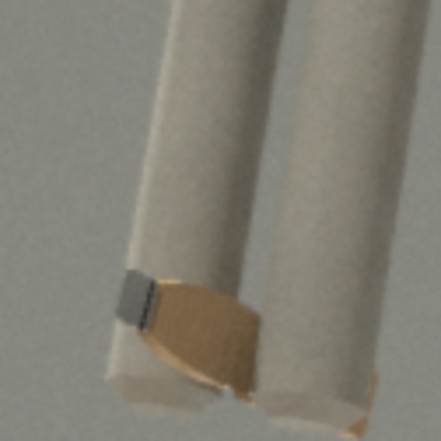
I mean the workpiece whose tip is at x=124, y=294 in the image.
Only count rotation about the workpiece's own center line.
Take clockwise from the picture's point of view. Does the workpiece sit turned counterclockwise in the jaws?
no
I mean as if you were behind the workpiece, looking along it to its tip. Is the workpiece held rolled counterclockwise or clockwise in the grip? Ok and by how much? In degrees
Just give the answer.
counterclockwise, 6°
